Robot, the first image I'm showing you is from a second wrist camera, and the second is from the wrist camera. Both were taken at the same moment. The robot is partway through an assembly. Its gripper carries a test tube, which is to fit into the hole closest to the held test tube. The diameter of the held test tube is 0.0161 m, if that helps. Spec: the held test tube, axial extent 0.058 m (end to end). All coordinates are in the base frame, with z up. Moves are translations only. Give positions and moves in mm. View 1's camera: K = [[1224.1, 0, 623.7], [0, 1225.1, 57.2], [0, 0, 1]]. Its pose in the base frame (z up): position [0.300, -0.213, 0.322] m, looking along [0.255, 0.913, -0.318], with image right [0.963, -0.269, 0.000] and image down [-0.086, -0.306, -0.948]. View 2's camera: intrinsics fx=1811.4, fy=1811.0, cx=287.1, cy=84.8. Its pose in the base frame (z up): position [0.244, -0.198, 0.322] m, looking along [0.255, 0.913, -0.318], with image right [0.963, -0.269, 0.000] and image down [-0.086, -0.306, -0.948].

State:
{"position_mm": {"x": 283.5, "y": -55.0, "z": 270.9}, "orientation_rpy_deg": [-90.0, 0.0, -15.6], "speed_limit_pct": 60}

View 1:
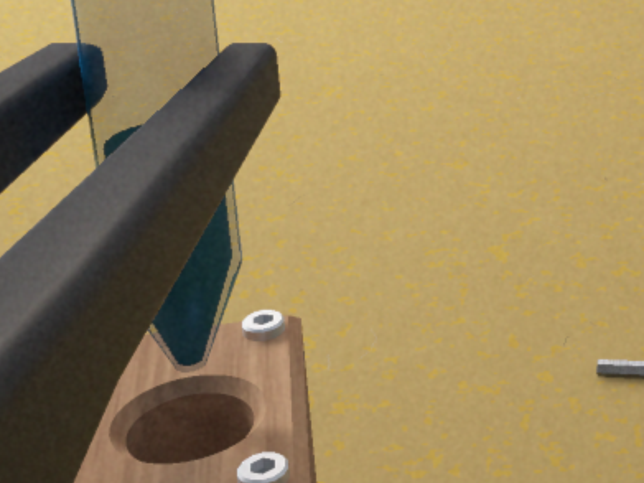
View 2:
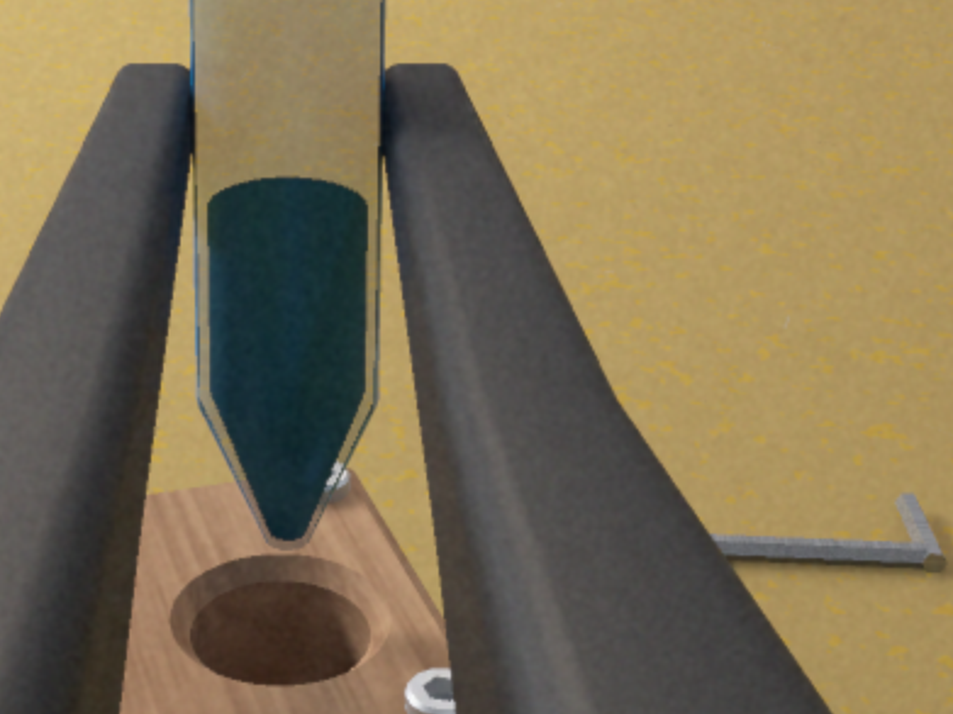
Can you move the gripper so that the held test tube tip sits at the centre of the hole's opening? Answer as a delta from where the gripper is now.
{"x": -0.9, "y": -0.9, "z": -7.5}

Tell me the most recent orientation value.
[-90.0, 0.0, -15.6]
